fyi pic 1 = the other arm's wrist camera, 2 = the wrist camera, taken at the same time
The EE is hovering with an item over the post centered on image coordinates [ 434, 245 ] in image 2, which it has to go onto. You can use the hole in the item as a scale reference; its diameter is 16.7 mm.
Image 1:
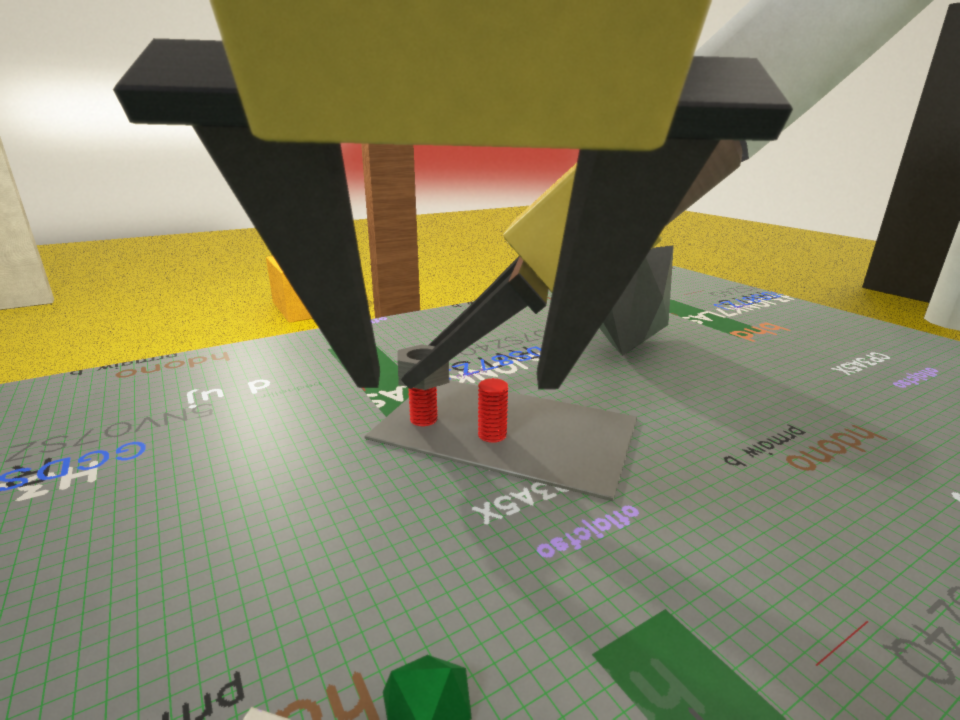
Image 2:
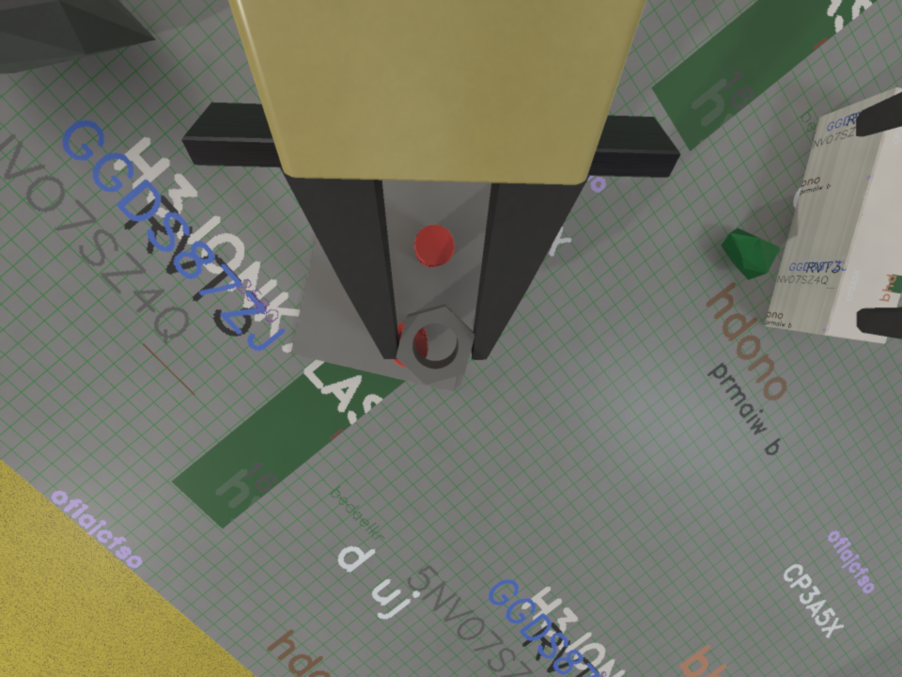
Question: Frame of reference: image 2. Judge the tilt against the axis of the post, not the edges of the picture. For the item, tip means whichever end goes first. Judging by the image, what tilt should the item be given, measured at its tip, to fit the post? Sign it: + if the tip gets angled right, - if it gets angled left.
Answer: -2°
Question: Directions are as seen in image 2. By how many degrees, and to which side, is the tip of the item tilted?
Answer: 2° to the right
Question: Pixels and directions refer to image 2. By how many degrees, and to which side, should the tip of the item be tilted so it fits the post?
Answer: 2° to the left
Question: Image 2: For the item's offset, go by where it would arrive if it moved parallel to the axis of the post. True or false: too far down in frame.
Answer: True
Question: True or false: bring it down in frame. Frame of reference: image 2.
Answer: False
